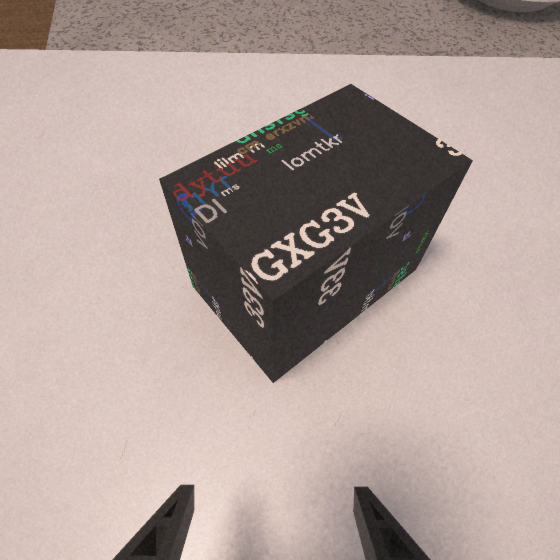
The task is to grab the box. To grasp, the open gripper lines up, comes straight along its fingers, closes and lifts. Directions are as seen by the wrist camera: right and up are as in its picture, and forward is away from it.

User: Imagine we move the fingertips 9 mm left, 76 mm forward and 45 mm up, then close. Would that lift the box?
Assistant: No
